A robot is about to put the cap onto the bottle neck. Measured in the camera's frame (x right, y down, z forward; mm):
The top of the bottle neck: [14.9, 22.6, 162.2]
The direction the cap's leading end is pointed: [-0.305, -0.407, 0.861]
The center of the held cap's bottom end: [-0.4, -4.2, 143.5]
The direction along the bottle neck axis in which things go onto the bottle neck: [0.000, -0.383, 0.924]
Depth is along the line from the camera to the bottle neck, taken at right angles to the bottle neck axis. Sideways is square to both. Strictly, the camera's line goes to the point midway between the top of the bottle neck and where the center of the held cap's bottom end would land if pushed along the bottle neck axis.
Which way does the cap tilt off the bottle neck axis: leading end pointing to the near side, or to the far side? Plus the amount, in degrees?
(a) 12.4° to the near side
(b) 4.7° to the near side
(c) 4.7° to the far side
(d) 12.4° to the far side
b
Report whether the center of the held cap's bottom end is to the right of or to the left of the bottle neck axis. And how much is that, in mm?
Left, 12 mm
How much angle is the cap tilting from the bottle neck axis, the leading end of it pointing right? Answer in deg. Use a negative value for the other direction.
-17.3
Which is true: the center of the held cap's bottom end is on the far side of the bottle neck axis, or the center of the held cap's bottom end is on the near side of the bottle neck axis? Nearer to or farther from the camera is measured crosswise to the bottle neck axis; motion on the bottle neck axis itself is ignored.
Near side
